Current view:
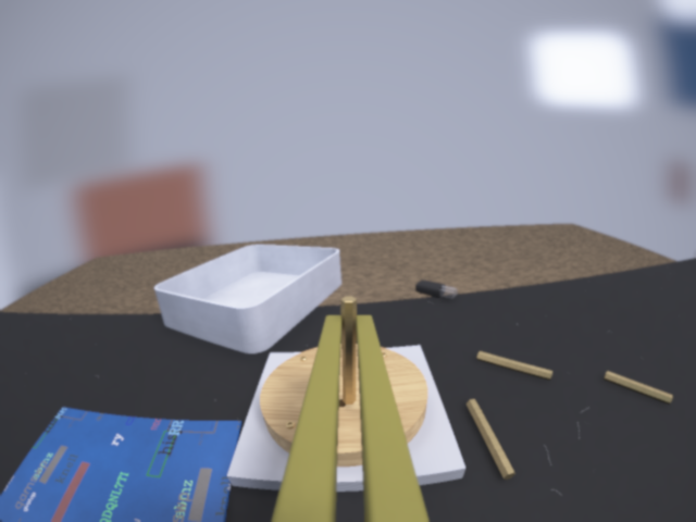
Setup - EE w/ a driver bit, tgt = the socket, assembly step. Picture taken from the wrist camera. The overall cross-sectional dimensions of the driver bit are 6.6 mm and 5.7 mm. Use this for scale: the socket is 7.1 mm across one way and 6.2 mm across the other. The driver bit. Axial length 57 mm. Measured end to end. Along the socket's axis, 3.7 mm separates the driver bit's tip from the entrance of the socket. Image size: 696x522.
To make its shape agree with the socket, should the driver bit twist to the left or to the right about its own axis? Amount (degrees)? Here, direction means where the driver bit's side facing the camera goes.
Can't tell exactly from this view: probably between 7.0° left and 23.0° right. I'd look again from closer, or from another side.
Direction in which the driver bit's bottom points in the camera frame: [0.01, 0.96, 0.28]
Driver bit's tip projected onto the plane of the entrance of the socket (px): (349, 406)
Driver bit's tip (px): (349, 401)
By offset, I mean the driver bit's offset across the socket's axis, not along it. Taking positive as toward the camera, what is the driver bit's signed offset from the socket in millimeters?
+2.9 mm
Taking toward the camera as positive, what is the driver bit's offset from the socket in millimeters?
2.9 mm
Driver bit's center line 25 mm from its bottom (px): (349, 361)
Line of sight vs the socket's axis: 47.0°
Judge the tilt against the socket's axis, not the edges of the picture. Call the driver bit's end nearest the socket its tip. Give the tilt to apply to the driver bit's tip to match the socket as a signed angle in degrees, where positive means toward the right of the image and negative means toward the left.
+3.0°
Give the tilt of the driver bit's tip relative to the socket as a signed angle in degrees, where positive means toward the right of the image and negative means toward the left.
-3.0°
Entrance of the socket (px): (340, 403)
